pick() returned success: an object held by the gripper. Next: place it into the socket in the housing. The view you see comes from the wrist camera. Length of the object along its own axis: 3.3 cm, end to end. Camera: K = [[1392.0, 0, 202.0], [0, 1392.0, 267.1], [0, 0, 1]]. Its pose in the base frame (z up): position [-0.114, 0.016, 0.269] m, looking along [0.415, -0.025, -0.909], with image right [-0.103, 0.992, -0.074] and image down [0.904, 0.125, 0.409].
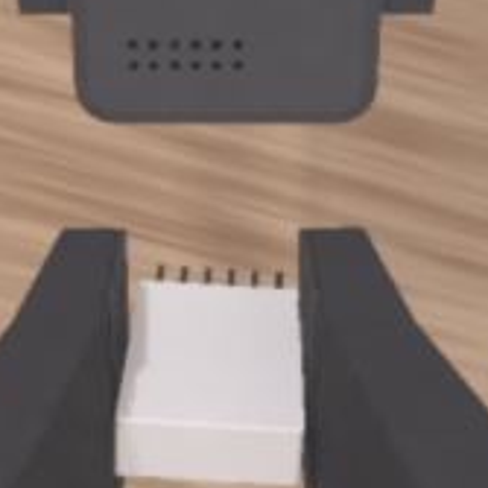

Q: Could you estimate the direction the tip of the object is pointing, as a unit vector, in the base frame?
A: [-0.04, -0.04, -1.00]

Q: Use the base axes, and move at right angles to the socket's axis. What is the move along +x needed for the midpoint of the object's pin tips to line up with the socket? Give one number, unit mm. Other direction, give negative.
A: -17

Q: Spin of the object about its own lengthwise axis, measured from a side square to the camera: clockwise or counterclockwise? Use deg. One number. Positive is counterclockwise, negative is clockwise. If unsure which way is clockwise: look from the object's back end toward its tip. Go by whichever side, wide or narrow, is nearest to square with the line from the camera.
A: 0

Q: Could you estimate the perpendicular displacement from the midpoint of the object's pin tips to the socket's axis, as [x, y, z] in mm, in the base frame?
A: [-17.1, -6.3, 0.1]

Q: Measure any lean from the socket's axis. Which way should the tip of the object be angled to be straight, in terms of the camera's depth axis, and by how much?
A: Away from the camera, 3°

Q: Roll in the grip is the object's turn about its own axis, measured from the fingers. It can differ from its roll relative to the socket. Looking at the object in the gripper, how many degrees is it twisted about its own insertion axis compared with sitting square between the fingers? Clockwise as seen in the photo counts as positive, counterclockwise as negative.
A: 3°

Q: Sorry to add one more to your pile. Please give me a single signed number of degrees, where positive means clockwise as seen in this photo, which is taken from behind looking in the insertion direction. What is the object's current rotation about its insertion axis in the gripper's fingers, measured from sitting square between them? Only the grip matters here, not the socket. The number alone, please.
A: 3

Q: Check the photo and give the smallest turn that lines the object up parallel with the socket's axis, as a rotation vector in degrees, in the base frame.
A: [-1, -3, 0]

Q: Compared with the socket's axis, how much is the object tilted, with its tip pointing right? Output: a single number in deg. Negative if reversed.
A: +1

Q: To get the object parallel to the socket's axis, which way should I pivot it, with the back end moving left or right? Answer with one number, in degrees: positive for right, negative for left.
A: +1

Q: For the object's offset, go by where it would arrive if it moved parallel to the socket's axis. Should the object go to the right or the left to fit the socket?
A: It should go to the left.

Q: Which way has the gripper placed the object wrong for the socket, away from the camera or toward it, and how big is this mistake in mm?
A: Away from the camera, 17 mm.

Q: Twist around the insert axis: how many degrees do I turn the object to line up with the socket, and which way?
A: 3°, counterclockwise

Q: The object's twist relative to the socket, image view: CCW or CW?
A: CW
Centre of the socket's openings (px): (185, 55)
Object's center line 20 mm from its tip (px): (213, 377)
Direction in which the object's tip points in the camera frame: [0.04, -0.45, 0.89]
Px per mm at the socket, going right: 8.3
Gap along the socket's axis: 27 mm
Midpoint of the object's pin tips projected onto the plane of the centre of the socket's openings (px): (221, 192)
